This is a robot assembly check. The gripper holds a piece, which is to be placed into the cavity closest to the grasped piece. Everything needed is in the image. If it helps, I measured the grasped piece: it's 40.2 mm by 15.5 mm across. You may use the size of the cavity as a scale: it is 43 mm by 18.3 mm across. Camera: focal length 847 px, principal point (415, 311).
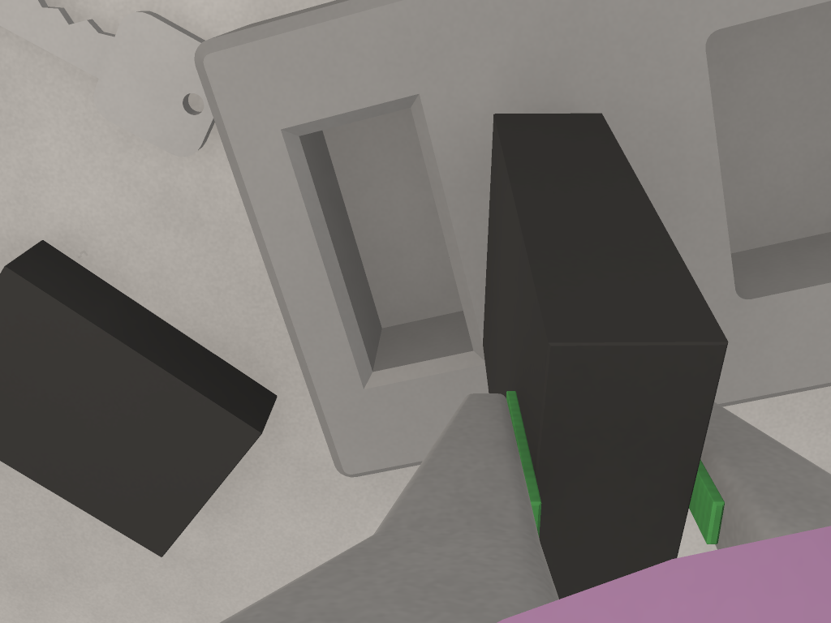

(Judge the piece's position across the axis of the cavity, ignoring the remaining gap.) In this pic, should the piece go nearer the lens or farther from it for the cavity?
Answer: Farther

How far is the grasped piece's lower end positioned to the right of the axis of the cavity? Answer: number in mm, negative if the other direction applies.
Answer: 24

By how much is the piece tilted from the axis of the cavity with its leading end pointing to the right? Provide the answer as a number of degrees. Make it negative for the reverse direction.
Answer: -3

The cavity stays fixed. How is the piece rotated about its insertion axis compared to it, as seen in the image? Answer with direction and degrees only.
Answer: clockwise 15 degrees

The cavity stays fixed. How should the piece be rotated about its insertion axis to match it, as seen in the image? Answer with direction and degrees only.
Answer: counterclockwise 15 degrees

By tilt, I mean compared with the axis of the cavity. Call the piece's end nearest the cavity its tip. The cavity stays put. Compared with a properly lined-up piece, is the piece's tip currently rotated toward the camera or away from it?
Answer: The tip is rotated 9° toward the camera.

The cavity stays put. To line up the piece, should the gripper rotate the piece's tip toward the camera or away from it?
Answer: Rotate the tip 9° away from the camera.
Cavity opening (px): (389, 252)
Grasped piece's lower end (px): (537, 237)
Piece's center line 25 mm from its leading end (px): (561, 326)
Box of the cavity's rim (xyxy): [296, 109, 473, 377]
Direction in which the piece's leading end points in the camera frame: [0.00, -0.54, 0.84]
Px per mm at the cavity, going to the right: 6.1
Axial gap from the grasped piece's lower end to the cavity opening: 4 mm
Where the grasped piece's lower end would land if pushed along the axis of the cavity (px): (535, 230)
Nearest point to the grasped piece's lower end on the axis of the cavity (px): (387, 260)
